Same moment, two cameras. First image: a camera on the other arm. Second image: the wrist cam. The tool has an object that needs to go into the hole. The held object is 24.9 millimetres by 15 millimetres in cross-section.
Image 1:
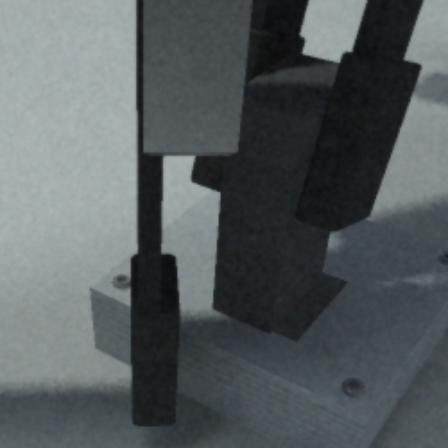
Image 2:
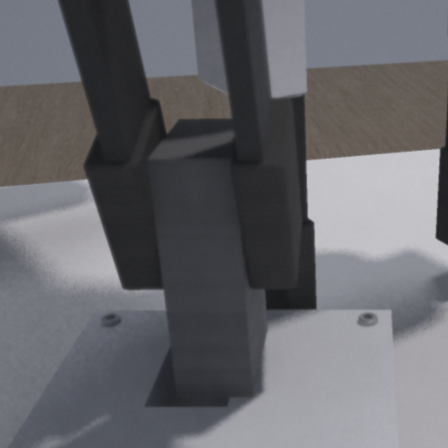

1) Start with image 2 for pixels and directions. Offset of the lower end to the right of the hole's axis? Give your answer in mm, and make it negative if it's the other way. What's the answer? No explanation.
5.6
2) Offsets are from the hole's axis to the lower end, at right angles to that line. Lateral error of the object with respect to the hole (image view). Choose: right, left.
Right
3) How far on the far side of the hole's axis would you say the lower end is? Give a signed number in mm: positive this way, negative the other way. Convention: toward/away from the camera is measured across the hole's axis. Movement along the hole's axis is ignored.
0.8
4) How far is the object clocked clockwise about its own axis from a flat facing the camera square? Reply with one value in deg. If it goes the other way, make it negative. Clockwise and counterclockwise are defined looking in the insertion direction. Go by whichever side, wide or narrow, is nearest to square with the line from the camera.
12
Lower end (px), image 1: (267, 293)
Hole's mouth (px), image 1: (291, 297)
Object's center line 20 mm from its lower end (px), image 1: (278, 220)
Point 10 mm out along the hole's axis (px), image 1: (297, 262)
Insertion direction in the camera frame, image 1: [0.02, 0.70, 0.71]
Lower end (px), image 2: (225, 362)
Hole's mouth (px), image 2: (198, 368)
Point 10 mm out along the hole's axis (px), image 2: (194, 327)
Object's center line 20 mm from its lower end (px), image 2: (217, 278)
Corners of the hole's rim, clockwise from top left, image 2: (174, 335), (246, 335), (227, 406), (144, 407)
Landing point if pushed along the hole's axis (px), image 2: (225, 363)
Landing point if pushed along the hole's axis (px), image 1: (267, 293)
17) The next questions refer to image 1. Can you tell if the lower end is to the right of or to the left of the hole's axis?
Left
